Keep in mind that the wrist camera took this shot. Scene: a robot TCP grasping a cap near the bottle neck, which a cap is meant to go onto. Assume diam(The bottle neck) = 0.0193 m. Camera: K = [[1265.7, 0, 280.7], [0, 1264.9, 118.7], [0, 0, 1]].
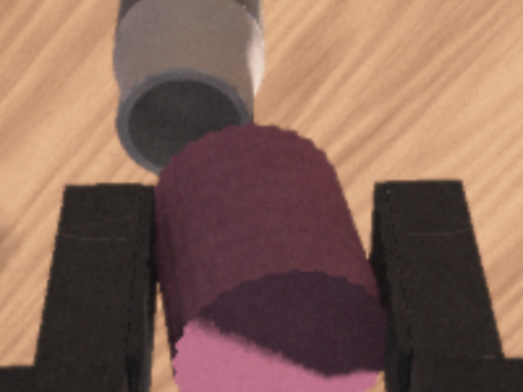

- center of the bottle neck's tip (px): (184, 127)
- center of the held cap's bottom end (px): (244, 203)
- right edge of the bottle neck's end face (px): (254, 128)
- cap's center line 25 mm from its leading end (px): (278, 332)
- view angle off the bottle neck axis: 35°
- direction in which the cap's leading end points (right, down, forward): [-0.18, -0.55, 0.81]
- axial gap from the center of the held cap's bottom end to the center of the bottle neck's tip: 11.4 mm
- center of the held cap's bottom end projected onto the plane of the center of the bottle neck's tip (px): (244, 153)
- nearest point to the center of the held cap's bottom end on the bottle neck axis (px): (182, 177)
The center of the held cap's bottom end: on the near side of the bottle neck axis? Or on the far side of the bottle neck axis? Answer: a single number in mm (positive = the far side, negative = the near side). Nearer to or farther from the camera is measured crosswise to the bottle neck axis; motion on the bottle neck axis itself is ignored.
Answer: 4.2
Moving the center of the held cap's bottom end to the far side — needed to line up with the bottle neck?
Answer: no
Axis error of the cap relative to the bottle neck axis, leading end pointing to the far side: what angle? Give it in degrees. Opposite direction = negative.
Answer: 1
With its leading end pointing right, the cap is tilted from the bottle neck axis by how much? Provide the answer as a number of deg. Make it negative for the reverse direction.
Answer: -9
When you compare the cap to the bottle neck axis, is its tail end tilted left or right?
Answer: right
